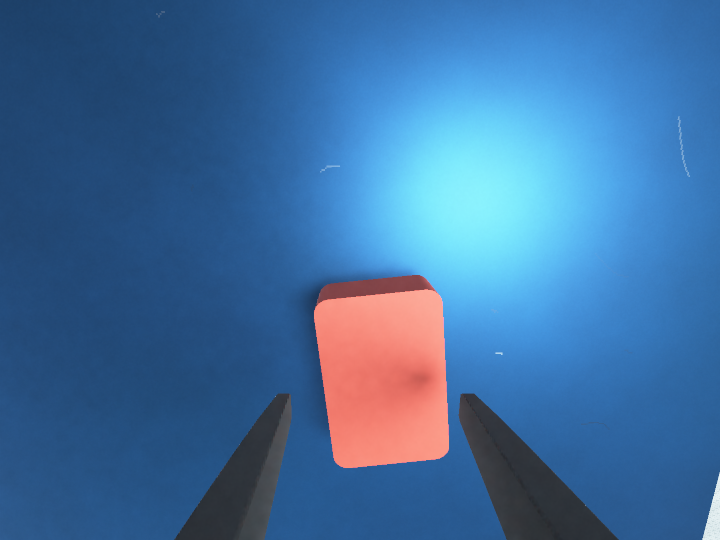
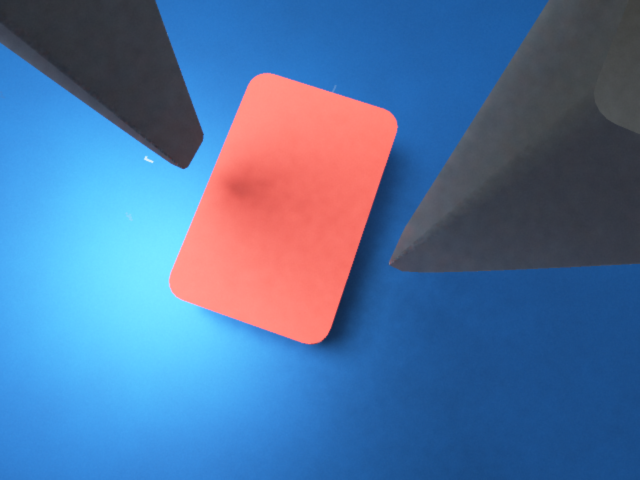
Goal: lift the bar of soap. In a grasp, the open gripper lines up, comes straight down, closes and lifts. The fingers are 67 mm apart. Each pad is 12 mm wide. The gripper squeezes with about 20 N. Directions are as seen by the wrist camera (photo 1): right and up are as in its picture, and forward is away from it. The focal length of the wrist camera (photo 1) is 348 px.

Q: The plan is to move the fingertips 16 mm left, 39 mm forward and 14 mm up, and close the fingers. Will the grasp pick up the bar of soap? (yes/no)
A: no

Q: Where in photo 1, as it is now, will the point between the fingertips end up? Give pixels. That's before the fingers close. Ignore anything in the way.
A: (340, 347)

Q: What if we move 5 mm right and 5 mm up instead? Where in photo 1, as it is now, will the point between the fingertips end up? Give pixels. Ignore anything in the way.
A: (389, 393)

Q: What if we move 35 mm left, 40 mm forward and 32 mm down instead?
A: (303, 437)

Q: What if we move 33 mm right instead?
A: (457, 405)

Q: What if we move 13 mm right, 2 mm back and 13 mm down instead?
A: (409, 440)
